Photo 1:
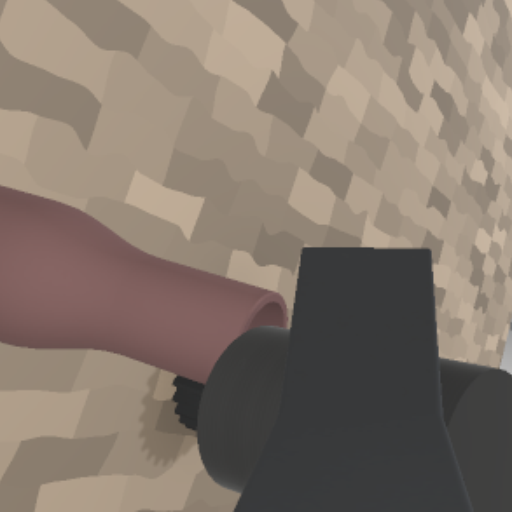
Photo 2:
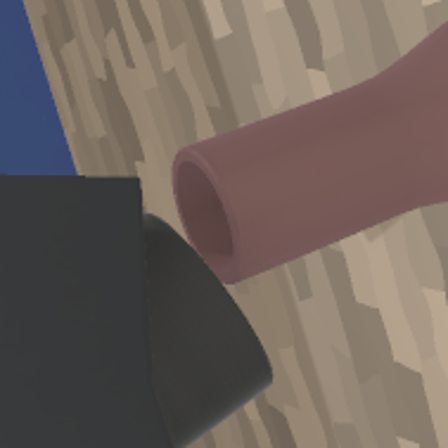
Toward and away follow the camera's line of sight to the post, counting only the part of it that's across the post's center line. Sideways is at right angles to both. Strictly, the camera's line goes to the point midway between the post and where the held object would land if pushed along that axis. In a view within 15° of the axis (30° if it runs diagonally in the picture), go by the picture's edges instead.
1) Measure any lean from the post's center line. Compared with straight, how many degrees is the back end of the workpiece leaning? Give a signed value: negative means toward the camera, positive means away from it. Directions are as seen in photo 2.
+8.1°
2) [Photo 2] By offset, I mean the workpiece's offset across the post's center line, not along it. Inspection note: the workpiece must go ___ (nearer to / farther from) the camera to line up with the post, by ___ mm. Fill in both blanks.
Farther from, 5.5 mm
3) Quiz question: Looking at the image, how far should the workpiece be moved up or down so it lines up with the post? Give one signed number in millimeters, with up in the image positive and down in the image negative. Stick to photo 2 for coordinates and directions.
+7.0 mm
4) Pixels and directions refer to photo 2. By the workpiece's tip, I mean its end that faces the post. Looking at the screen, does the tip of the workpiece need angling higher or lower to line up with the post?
Lower
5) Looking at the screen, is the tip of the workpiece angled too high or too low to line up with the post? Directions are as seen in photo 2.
Too high
